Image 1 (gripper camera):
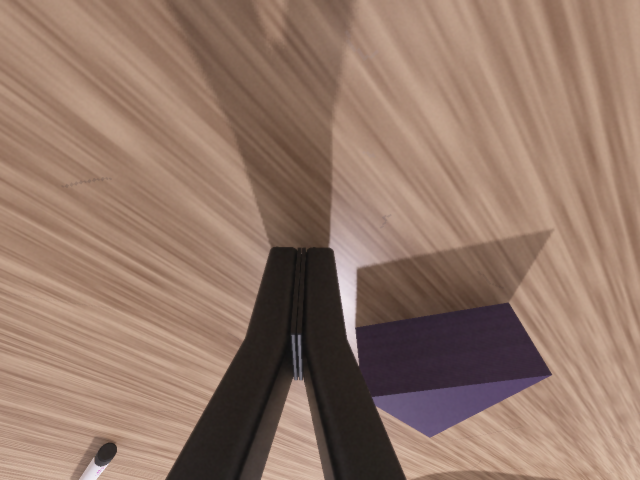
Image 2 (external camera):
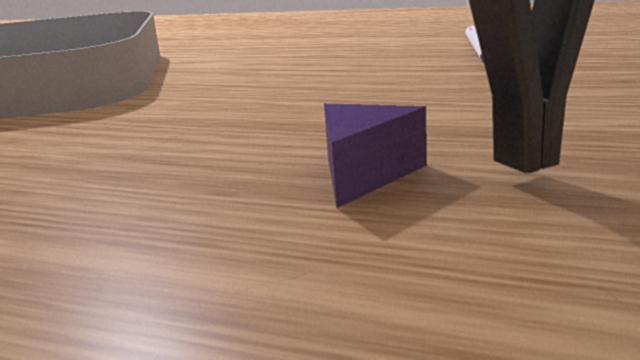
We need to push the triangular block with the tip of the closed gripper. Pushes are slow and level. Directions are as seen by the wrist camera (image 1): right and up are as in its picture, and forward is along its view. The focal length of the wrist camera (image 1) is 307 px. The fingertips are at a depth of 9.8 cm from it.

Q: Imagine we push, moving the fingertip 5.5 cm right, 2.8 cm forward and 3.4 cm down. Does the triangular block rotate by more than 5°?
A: Yes

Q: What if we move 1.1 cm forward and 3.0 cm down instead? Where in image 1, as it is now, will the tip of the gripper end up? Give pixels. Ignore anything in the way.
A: [304, 352]
